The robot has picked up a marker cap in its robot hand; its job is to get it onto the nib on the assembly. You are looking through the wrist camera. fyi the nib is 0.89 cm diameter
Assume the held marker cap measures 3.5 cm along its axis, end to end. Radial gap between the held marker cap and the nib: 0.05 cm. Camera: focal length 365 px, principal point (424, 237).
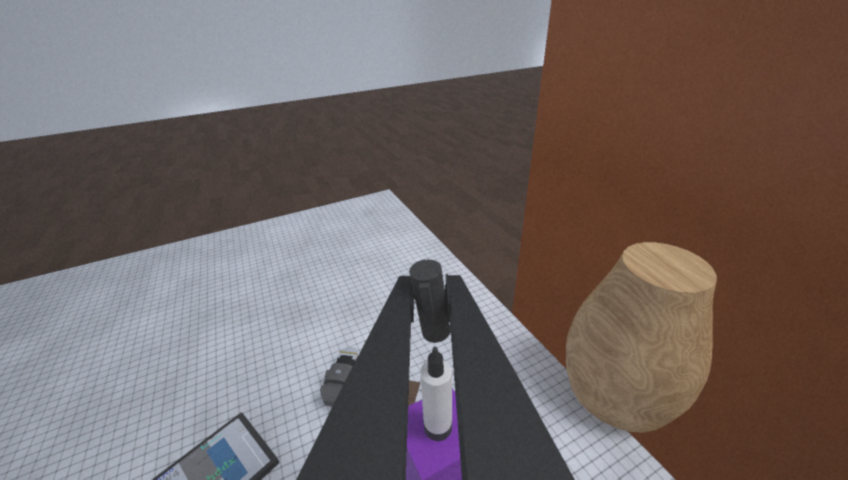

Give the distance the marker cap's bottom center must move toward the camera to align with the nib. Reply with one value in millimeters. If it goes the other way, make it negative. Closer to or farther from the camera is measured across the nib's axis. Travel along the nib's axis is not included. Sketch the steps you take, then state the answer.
Bottom at (436, 331), nib at (435, 348)
Gap along the axis ≈ 25.6 mm
Pushed straight on, it lands at (437, 368)
Its miss has a component of 20.5 px toward the camera
Scale that way ≈ 1.68 px/mm
Offset = 20.5 / 1.68 = 12.2 mm
So: -12.2

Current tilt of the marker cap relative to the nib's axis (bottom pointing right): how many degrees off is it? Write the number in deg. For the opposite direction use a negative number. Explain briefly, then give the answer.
Bottom at (436, 331)
30 mm back along its center line: (427, 280)
If it were straight, that would be at (434, 278)
The difference has a component of 7.2 px left
At about 2.55 px/mm, that's 7.2 / 2.55 = 2.8 mm
Its tail end leans asin(2.8 / 30) = 5° that way, so its bottom points right
So: 5
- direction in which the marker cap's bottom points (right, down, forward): [0.13, 0.82, 0.56]
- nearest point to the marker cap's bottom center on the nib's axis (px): (433, 311)
